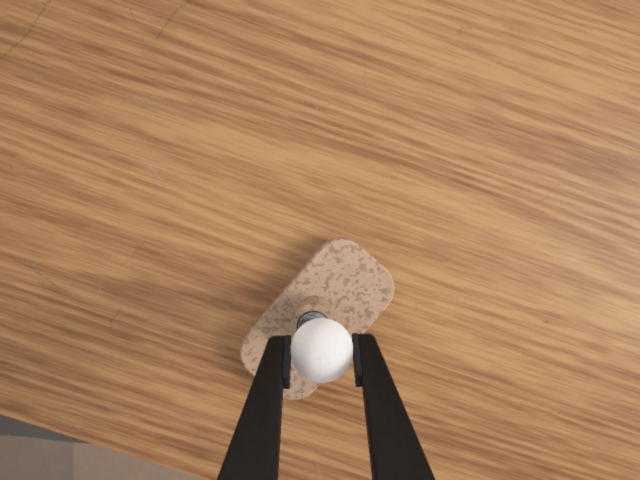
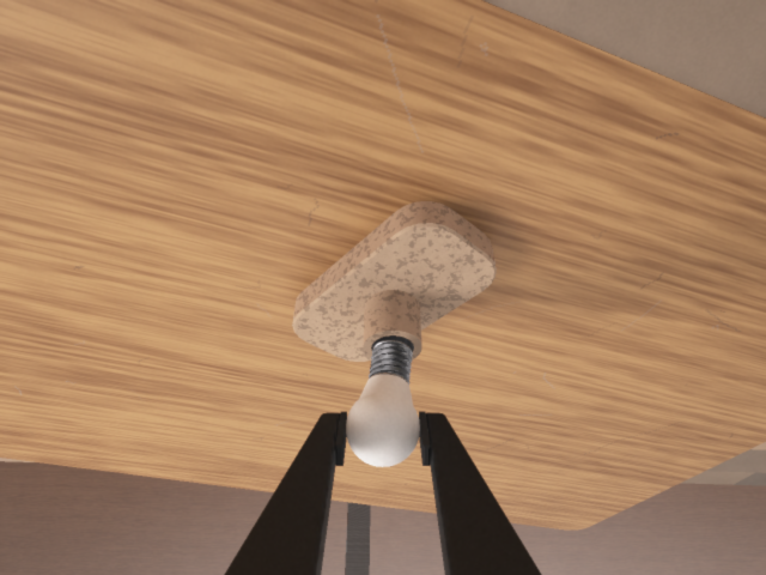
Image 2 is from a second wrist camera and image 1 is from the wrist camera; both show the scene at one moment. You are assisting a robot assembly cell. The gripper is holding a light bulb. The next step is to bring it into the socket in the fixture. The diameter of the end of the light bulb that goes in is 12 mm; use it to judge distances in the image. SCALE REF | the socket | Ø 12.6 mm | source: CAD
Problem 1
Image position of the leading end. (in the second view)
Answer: (392, 351)

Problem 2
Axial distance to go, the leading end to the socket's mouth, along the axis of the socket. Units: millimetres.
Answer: 0.8 mm

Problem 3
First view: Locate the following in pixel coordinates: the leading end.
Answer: (313, 327)

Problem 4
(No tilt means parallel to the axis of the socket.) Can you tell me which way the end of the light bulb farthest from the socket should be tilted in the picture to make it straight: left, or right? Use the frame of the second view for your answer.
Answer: Right

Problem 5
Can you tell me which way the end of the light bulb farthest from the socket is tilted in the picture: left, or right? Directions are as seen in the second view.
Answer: Left

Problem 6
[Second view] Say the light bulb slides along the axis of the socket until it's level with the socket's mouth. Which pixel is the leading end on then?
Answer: (392, 348)

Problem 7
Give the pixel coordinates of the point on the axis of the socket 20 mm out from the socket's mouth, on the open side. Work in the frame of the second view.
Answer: (393, 409)

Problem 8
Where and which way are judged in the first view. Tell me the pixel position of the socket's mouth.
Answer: (313, 327)

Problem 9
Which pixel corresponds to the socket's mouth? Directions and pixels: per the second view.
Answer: (392, 348)

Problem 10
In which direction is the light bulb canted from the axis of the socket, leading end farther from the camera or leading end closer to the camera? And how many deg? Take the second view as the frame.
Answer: Farther, 1°

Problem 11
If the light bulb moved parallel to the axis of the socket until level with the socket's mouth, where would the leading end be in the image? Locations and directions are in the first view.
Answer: (313, 326)

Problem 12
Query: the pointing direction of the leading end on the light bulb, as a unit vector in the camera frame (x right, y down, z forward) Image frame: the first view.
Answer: [-0.12, -0.09, 0.99]

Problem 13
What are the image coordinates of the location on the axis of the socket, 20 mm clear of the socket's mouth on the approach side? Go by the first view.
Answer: (312, 344)
